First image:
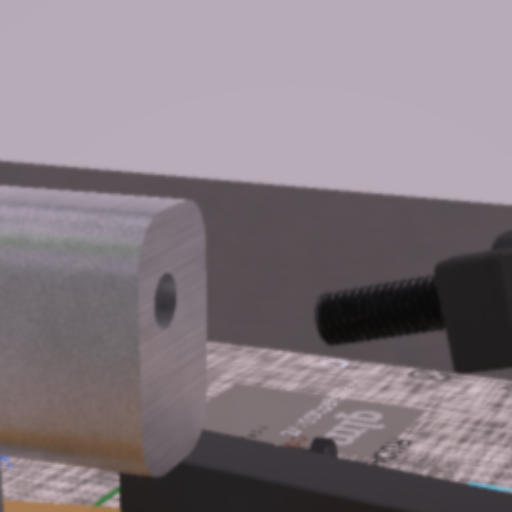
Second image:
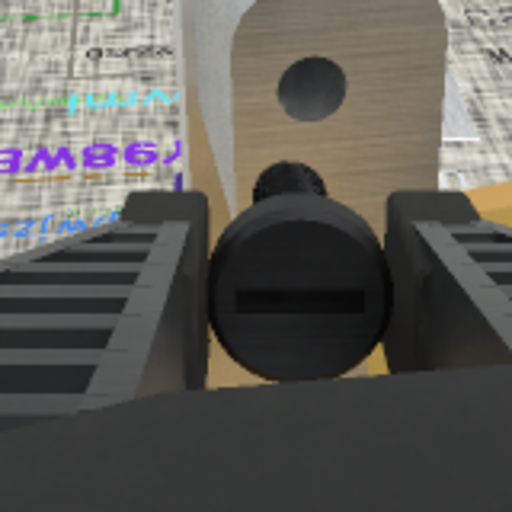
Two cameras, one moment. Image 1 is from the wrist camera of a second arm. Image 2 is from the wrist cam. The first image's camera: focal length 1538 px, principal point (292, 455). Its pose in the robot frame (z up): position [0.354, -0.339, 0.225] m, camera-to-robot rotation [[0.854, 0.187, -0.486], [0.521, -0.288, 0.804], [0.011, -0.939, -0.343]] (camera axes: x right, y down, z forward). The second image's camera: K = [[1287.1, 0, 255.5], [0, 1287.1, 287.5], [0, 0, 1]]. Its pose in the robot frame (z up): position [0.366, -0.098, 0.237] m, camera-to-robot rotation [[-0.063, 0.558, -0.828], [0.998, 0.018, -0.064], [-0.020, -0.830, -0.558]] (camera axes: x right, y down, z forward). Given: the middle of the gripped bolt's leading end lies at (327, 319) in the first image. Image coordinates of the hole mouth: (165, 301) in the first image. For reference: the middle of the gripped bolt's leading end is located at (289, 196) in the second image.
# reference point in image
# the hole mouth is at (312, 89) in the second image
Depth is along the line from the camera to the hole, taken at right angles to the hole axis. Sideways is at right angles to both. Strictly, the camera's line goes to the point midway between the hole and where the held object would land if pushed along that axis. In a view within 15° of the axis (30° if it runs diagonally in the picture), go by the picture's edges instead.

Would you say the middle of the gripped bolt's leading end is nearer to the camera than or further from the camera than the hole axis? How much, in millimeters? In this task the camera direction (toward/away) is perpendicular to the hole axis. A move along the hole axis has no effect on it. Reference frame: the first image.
10 mm nearer
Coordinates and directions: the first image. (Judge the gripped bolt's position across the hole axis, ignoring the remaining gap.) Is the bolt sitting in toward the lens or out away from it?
in
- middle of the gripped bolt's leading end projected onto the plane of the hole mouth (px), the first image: (144, 302)
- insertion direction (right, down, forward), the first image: [-0.95, -0.12, 0.30]
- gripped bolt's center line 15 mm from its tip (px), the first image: (401, 308)
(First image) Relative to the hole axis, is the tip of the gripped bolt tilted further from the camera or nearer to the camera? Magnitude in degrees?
13° further
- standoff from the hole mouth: 36 mm
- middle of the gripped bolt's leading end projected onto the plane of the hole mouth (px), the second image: (247, 81)
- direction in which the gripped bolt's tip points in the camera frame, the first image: [-0.86, 0.09, 0.51]
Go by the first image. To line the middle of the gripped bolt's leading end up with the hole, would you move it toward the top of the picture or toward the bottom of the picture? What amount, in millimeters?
1 mm up
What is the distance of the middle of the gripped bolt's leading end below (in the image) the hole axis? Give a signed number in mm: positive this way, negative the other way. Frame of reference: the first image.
1
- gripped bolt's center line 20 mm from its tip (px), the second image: (293, 239)
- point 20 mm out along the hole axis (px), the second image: (339, 148)
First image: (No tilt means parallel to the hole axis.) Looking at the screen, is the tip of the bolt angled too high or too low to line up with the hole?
Too low
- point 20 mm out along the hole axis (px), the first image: (262, 310)
